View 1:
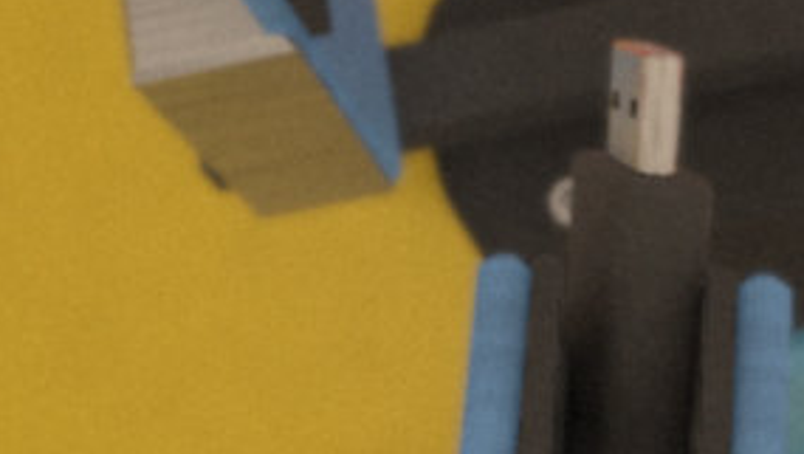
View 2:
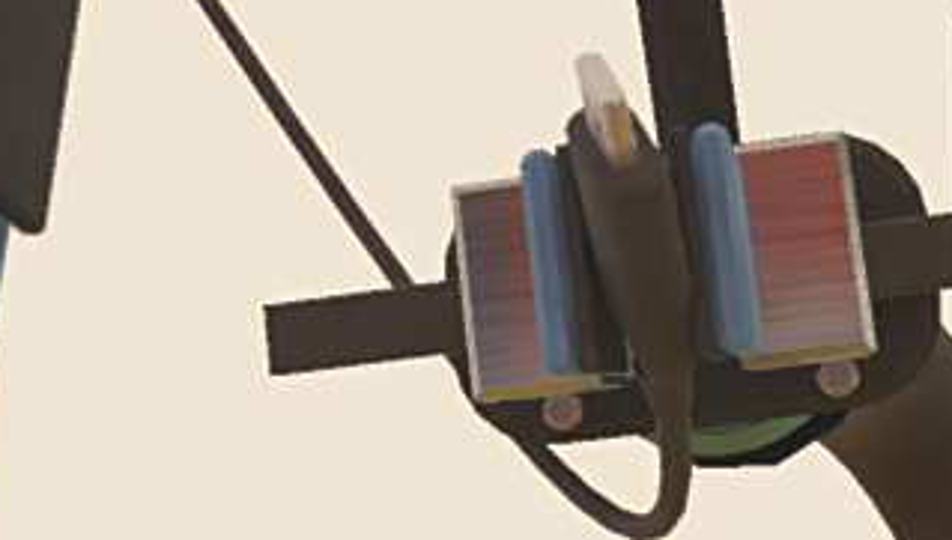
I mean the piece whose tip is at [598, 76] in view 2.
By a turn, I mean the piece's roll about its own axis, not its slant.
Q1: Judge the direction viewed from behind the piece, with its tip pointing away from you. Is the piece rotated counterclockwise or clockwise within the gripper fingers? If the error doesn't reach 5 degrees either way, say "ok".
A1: Clockwise

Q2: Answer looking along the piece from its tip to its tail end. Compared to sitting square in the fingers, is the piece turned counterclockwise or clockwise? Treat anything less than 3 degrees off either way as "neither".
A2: Counterclockwise

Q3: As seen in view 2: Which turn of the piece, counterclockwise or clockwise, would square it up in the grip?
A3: Clockwise
